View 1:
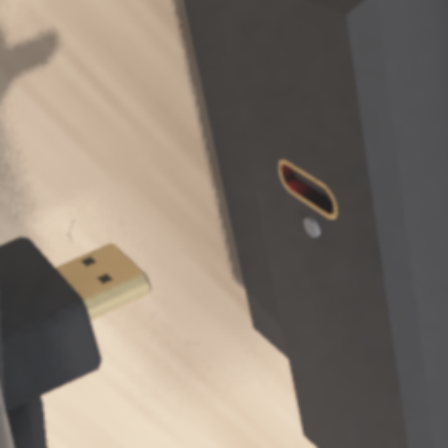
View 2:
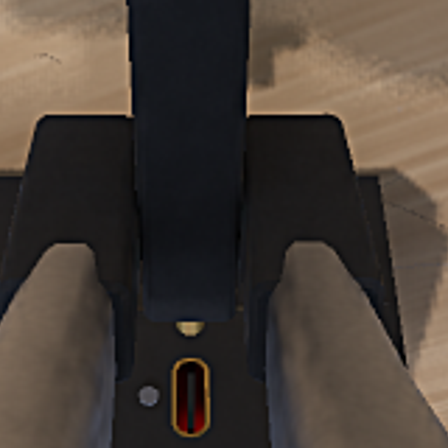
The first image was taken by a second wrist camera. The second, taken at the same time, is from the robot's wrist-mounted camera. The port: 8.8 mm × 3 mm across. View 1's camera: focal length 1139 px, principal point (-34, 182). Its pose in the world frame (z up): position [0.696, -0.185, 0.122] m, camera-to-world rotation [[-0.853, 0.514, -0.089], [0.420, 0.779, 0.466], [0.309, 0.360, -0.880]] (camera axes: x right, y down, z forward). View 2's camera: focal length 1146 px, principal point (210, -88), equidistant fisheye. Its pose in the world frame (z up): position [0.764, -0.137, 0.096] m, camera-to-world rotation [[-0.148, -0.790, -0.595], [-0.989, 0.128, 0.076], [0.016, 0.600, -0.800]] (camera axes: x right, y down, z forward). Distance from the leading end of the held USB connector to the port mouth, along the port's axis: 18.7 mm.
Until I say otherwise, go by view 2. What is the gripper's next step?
It's lined up and straight, so guide it straight in.
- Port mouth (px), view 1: (307, 188)
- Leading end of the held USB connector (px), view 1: (131, 266)
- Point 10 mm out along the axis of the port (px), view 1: (214, 230)
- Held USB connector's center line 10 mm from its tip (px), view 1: (34, 310)
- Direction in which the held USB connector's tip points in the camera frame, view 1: [0.91, -0.38, 0.16]
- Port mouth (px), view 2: (190, 397)
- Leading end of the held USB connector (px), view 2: (190, 297)
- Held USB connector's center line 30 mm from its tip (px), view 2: (188, 62)
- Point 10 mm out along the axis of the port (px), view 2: (190, 347)
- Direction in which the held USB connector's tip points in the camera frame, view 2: [-0.01, 0.80, 0.60]
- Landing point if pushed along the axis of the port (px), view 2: (190, 396)
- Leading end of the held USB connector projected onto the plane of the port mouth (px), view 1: (306, 188)
